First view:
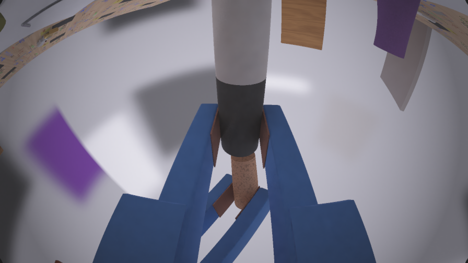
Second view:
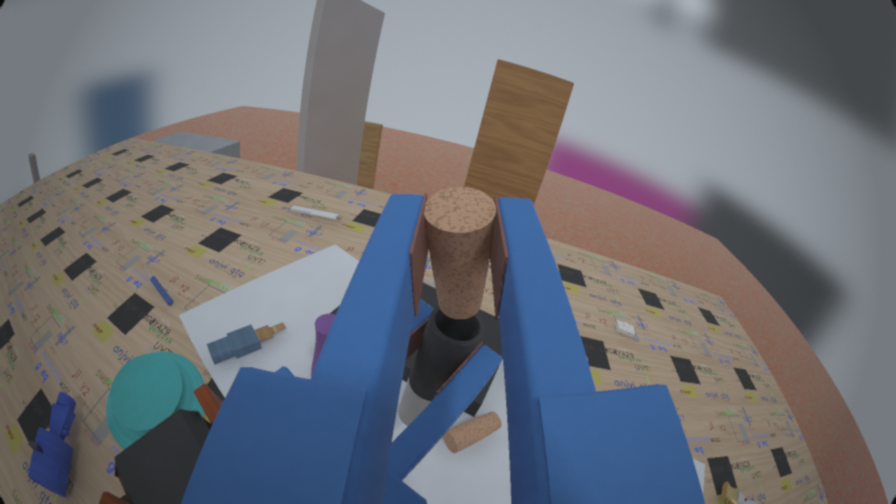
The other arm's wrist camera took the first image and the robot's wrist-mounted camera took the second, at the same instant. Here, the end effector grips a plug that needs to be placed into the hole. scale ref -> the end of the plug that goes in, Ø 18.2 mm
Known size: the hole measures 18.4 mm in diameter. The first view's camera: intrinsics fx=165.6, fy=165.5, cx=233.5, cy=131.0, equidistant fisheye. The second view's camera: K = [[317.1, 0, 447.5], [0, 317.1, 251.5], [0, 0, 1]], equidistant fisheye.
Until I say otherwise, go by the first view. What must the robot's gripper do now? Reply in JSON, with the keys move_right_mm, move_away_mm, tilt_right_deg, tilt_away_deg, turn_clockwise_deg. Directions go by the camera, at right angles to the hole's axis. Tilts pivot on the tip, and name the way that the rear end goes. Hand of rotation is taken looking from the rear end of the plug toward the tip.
{"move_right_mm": -2.2, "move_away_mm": 0.7, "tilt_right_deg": -6, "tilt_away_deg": 20, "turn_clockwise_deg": 0}
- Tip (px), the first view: [242, 155]
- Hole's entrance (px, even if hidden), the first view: [239, 143]
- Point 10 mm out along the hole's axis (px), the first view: [239, 153]
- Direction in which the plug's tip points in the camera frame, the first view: [-0.10, -0.92, -0.38]
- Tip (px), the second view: [460, 300]
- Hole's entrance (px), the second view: [457, 322]
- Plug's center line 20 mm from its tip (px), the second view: [460, 264]
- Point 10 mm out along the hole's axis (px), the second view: [465, 304]
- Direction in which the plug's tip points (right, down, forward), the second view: [0.03, 0.69, 0.73]
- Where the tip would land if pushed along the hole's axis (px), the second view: [452, 320]
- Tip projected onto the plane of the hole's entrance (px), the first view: [243, 144]
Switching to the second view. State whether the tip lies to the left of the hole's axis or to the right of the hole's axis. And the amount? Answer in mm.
2.4 mm left
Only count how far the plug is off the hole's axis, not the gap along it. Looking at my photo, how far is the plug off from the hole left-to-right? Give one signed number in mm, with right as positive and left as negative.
-2.4 mm
